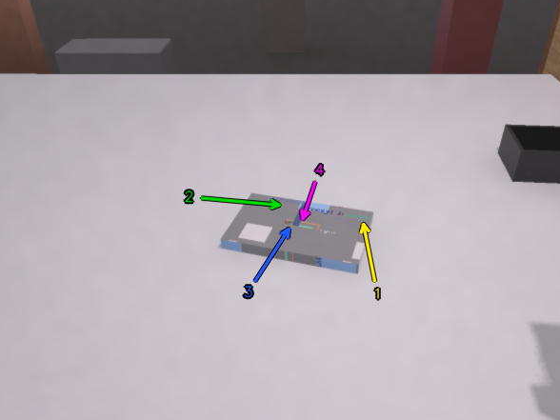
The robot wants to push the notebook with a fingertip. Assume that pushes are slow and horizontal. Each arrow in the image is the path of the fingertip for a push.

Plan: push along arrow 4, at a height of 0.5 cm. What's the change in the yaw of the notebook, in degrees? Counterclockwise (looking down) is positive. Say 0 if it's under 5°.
0
